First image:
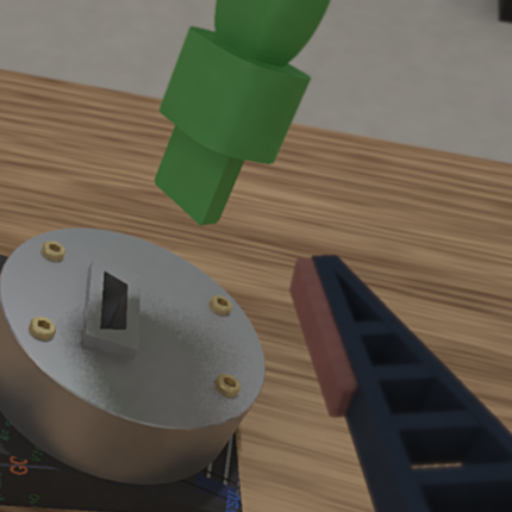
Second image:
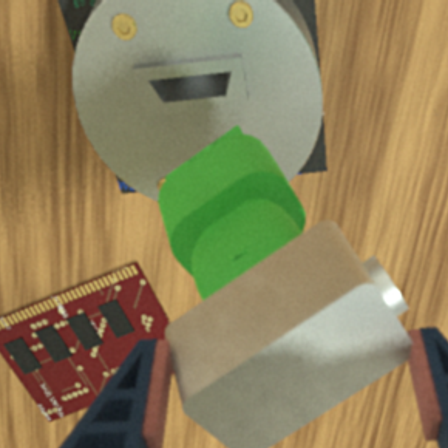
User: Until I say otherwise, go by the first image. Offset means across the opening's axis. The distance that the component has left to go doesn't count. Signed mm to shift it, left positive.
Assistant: 5.2 mm

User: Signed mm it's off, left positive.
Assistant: -5.2 mm

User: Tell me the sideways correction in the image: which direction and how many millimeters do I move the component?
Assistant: Left, 5.2 mm

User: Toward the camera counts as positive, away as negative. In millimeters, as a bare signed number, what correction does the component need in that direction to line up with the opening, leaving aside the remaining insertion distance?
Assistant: 5.7

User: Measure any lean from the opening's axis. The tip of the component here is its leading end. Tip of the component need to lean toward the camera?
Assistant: No

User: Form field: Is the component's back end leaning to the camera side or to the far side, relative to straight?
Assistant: The back end leans 12.1° to the far side.

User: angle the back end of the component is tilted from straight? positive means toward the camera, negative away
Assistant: -12.1°

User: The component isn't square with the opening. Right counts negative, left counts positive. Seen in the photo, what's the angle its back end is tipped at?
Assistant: 4.8°

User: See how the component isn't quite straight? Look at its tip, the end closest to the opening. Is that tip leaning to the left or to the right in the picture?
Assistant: Right

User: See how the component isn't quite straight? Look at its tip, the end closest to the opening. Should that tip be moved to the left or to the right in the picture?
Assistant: Left
